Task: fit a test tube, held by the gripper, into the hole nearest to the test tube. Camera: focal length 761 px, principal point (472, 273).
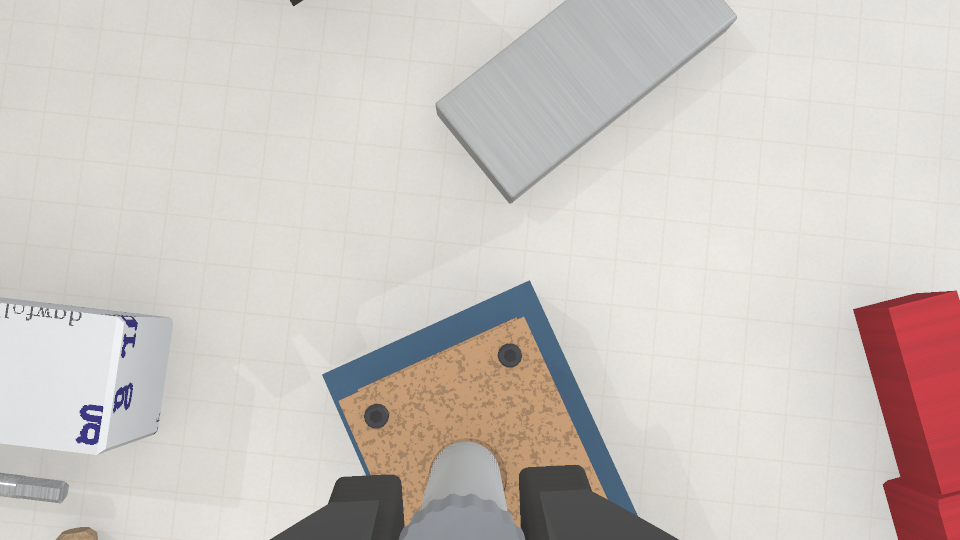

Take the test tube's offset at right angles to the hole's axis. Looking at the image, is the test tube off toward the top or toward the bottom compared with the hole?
It's off toward the top of the image.
